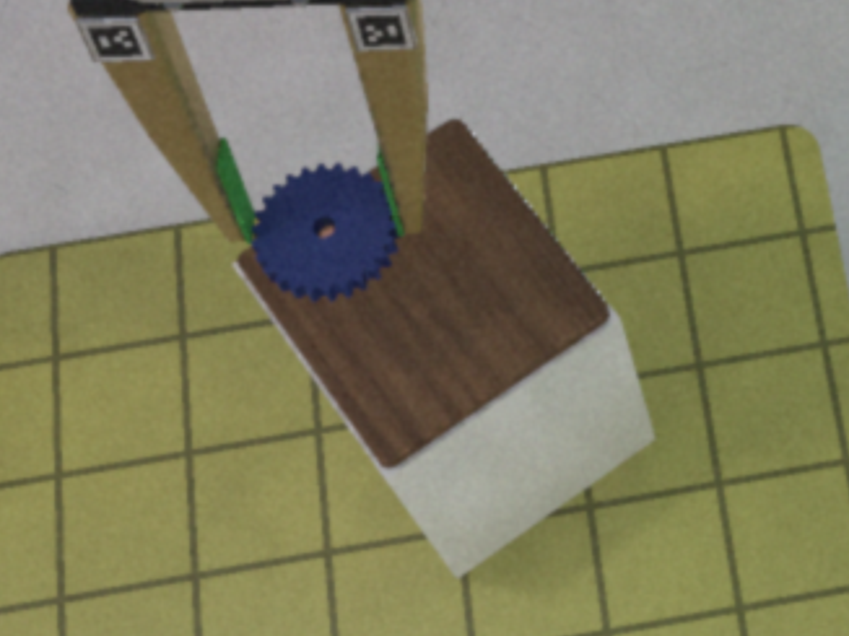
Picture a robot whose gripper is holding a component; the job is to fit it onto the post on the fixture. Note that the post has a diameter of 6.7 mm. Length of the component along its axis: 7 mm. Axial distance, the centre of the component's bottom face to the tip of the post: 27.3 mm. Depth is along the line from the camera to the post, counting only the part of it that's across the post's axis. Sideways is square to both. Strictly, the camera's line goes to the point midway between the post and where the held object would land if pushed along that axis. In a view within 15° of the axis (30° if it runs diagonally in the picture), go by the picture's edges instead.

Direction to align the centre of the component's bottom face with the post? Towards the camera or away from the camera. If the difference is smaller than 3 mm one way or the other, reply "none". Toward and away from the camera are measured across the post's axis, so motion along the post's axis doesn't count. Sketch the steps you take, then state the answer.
Lower end at (329, 236), post at (329, 236)
Gap along the axis ≈ 27.3 mm
Pushed straight on, it lands at (350, 271)
Its miss has a component of 40.9 px towards the camera
Scale that way ≈ 2.57 px/mm
Offset = 40.9 / 2.57 = 15.9 mm
So: away

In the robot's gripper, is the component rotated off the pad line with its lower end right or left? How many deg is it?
Hard to tell from this view: probably between 3° left and 25° right. A closer look or another angle would help.

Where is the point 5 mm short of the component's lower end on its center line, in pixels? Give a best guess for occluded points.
(325, 229)

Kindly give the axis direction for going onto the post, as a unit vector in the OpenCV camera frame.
[0.00, 0.39, 0.92]

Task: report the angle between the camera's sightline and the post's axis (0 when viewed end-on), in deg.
30

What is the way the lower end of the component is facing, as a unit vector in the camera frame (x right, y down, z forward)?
[0.01, 0.39, 0.92]

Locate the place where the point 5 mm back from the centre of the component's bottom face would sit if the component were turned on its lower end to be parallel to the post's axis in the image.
(325, 229)
